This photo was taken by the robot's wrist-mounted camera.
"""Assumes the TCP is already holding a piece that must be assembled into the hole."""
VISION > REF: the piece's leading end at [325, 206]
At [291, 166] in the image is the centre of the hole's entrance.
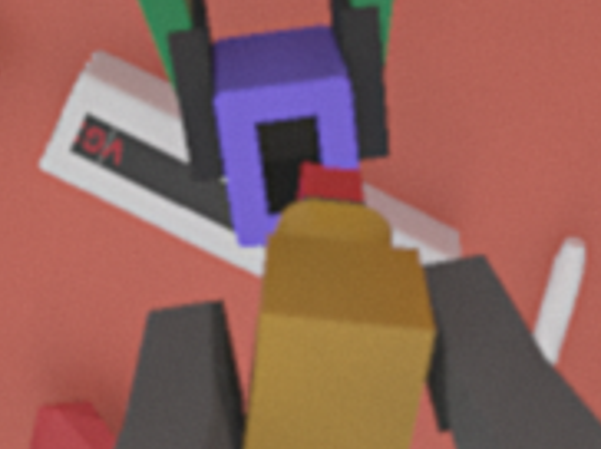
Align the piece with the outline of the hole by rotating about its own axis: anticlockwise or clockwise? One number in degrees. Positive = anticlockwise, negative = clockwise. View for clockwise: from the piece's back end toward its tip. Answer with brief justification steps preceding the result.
Across its tip, its midline runs from [302, 204] to [347, 209]
Matched to the hole, that would run from [302, 209] to [347, 204]
So it's rolled about 13° clockwise
Answer: 13

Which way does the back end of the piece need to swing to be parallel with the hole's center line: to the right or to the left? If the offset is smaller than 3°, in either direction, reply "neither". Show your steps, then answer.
Tip at [325, 206]
50 mm back along its center line: [332, 394]
If it were straight, that would be at [365, 410]
The difference has a component of 30.2 px to the left
At about 8.78 px/mm, that's 30.2 / 8.78 = 3.4 mm
Its back end leans asin(3.4 / 50) = 4° that way, so its tip points to the right
Answer: Right

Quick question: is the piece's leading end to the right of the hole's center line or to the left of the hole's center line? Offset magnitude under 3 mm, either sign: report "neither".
Right

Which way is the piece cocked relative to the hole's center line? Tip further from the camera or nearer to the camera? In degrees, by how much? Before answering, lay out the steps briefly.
If it were straight, the piece would be seen about 28° from end-on
It's seen about 25° from end-on
Its back end leans 28 - 25 = 3° nearer to the camera, so its tip points further from the camera
Answer: Further, 3°

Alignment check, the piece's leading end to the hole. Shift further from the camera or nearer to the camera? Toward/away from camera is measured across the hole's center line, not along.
Further

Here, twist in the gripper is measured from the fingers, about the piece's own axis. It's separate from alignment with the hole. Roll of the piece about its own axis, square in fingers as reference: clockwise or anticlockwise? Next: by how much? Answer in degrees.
Clockwise, 16°

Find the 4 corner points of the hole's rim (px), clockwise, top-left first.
[254, 122], [317, 113], [328, 208], [267, 216]

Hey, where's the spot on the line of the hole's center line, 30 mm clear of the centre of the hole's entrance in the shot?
[306, 253]

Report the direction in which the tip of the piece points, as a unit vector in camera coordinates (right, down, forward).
[0.09, -0.45, 0.89]

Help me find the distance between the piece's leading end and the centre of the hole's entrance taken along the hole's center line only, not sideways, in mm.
25.1 mm

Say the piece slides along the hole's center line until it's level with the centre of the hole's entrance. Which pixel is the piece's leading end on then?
[310, 137]
